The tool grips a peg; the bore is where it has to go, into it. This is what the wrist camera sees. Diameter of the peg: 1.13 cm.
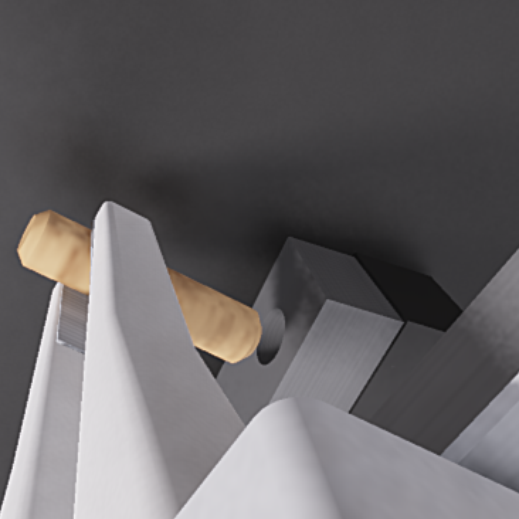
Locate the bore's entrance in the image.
[270, 336]
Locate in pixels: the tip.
[250, 340]
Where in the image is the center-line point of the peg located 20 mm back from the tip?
[162, 297]
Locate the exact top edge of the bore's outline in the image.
[277, 308]
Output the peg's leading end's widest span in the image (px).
37
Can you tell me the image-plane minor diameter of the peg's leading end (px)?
16
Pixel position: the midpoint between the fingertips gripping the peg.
[100, 256]
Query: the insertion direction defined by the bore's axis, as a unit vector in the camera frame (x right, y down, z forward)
[0.94, 0.28, 0.17]
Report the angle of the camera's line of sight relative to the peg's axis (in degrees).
65
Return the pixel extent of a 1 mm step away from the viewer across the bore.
2.0
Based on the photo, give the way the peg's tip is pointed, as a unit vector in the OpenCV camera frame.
[0.88, 0.43, 0.21]
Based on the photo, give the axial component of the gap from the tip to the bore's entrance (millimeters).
9.2
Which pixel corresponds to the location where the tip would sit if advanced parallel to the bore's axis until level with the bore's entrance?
[293, 352]
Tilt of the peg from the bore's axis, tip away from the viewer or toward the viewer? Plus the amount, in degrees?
3 deg away
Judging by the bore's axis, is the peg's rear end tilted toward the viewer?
yes
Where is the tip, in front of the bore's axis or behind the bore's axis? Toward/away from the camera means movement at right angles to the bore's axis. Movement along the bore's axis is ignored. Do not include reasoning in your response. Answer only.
in front
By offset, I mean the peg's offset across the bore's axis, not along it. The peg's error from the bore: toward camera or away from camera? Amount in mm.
Toward camera, 12.1 mm.
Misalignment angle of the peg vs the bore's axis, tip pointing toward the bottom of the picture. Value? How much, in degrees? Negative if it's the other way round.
9
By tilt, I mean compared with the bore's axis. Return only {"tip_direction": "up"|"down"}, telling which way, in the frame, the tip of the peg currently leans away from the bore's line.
{"tip_direction": "down"}
